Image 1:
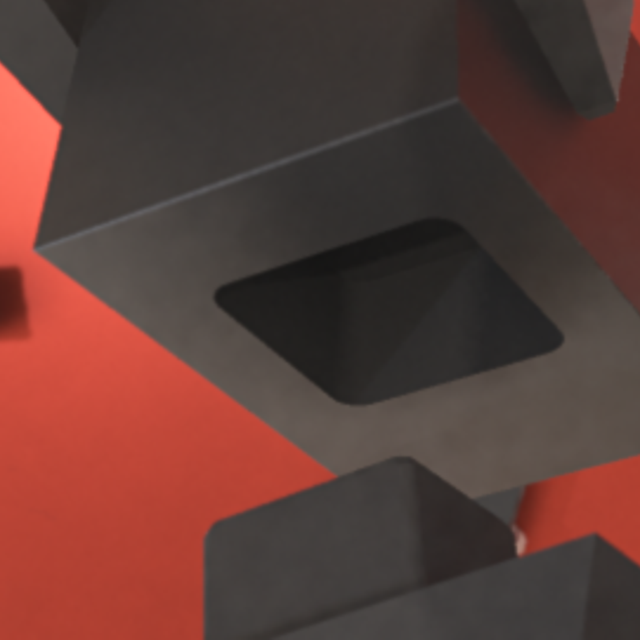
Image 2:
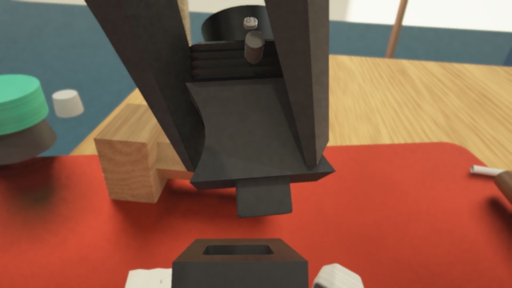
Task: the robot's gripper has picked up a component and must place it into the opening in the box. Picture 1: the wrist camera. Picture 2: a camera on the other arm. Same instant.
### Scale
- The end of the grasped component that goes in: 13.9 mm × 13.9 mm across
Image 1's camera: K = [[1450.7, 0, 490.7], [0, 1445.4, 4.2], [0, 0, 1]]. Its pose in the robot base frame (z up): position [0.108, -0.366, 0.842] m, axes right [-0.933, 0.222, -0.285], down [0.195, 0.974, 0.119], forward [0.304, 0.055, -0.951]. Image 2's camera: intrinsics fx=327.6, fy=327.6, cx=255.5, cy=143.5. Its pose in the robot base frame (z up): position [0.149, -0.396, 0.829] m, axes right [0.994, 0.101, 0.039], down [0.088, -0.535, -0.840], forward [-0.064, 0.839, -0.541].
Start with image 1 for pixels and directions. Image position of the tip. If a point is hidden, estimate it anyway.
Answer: (363, 525)
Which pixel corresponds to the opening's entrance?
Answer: (393, 319)
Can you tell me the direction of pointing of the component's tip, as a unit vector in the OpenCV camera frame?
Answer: [-0.13, -0.73, 0.67]
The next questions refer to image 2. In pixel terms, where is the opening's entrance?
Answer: (238, 249)
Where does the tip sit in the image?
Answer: (263, 215)
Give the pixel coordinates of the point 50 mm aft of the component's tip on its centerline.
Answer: (249, 47)
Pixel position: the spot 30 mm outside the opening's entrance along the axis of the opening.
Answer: (239, 125)
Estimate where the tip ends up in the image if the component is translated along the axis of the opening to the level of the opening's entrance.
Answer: (263, 244)
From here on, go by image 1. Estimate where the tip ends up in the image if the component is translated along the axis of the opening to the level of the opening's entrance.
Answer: (367, 411)
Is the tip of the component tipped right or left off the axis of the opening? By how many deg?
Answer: Left, 6 degrees
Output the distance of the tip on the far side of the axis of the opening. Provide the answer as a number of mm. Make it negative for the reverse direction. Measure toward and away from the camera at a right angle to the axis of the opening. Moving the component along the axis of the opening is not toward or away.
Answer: 11
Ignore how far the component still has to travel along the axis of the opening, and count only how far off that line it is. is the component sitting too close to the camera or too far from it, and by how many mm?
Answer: too far from the camera, 11 mm
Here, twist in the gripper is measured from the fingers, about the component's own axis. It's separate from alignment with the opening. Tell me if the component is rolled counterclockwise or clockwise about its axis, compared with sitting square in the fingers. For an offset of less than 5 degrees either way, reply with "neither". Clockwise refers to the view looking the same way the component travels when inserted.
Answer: Counterclockwise
